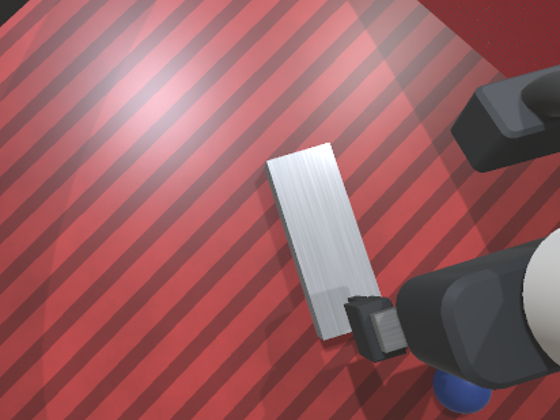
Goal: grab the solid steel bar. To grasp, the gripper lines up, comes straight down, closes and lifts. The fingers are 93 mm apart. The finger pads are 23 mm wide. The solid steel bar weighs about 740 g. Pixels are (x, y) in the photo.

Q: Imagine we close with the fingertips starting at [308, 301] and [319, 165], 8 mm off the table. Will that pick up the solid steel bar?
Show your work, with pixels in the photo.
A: Way in: a finger hits the solid steel bar at [336, 163].
Answer: No
